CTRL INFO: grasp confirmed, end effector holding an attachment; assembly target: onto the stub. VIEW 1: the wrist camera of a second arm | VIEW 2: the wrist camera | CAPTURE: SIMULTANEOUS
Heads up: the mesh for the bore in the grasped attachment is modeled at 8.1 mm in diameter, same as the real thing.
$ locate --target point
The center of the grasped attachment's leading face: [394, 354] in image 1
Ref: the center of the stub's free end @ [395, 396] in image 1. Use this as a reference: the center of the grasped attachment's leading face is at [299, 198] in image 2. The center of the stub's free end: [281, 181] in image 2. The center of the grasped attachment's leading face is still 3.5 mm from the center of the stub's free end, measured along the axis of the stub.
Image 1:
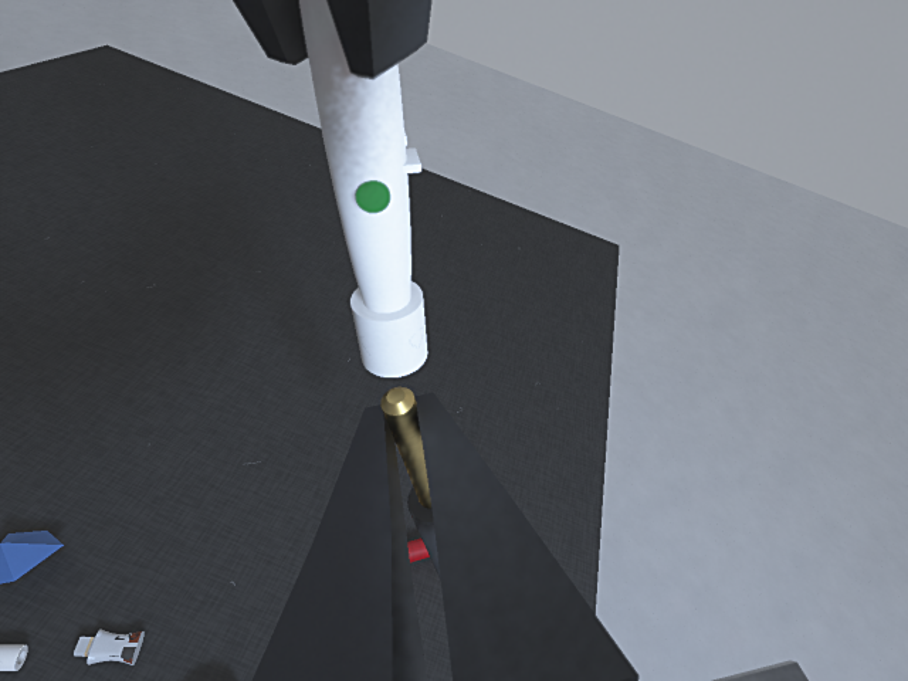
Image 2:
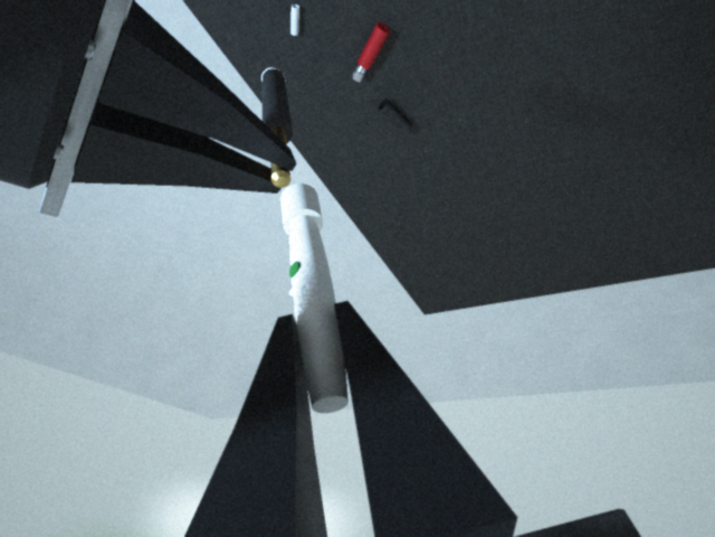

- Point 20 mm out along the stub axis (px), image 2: [283, 205]
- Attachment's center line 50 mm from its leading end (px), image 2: [313, 290]
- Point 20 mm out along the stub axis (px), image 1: [375, 338]
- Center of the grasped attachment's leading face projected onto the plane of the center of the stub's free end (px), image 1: [397, 363]
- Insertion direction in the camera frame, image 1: [0.12, 0.65, 0.75]
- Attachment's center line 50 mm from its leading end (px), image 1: [365, 141]
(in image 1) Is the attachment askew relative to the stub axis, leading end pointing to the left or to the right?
Left
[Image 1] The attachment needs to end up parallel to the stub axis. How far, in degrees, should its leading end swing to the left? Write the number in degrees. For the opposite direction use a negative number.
-7
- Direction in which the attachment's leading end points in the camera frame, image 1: [0.02, 0.74, 0.67]
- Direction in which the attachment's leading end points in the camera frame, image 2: [-0.18, -0.73, 0.66]
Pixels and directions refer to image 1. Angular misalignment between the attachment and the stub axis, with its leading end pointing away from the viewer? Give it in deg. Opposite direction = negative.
-4
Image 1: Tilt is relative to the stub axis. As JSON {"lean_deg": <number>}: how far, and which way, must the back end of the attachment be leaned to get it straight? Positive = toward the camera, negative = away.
{"lean_deg": 4}
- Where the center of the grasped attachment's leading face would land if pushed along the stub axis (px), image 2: [299, 194]
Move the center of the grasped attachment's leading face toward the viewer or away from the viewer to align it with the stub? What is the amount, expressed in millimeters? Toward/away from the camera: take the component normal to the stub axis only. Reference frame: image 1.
Toward, 9.0 mm
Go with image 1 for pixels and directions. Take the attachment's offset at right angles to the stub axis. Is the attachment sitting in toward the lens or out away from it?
out
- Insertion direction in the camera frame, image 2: [-0.18, -0.62, 0.77]
